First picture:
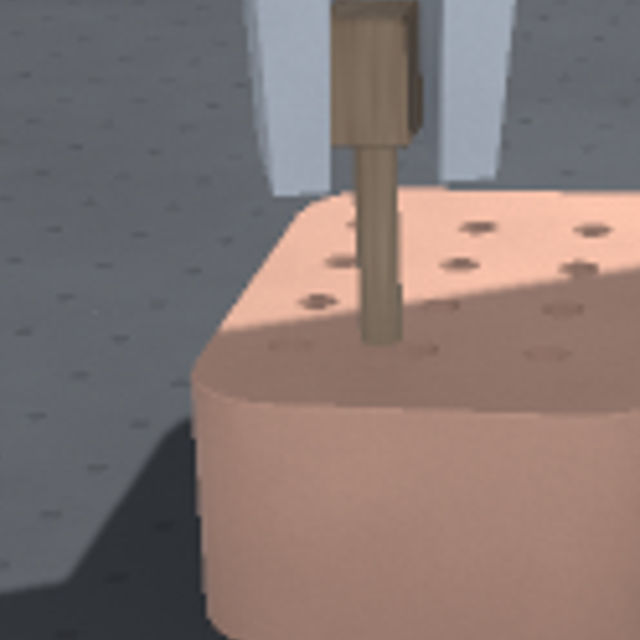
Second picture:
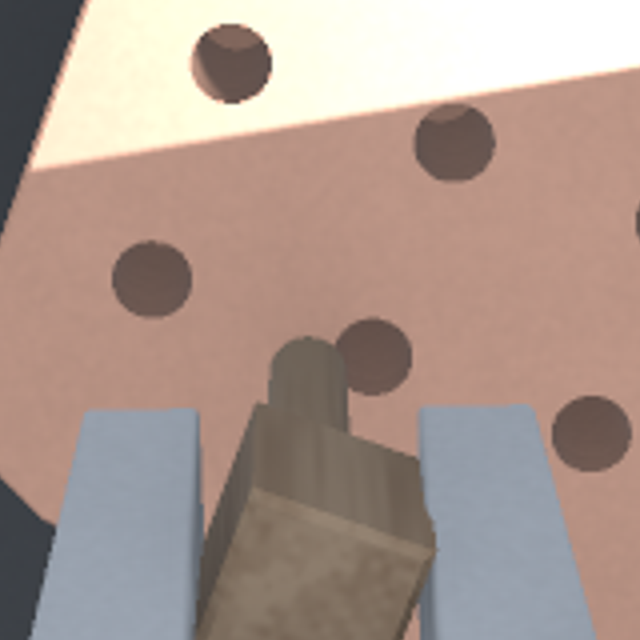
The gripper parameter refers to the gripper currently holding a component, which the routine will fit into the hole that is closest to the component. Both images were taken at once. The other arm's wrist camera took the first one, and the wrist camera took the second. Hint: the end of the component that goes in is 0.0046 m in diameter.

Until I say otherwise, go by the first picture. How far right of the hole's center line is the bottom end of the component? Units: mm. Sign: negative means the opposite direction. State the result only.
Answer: -3.8
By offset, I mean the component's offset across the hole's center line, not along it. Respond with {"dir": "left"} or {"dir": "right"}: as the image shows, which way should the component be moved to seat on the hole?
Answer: {"dir": "right"}
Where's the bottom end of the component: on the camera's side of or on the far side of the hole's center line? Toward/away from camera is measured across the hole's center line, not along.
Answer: Camera's side
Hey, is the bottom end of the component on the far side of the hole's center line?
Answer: No
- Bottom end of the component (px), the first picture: [381, 338]
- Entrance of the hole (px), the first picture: [417, 349]
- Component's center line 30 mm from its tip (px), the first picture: [371, 65]
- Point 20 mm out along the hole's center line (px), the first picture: [411, 172]
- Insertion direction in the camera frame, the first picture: [0.04, 0.93, 0.37]
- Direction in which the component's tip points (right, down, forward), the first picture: [0.04, 0.93, 0.37]
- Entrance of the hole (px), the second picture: [372, 357]
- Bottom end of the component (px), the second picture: [307, 373]
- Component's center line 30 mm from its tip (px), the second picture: [310, 562]
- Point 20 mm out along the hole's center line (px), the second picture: [382, 471]
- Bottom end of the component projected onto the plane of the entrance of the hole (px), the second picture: [307, 364]
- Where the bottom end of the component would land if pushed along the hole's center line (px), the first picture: [382, 354]
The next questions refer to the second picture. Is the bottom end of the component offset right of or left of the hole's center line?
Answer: Left
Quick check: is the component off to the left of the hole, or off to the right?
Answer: It's off to the left.
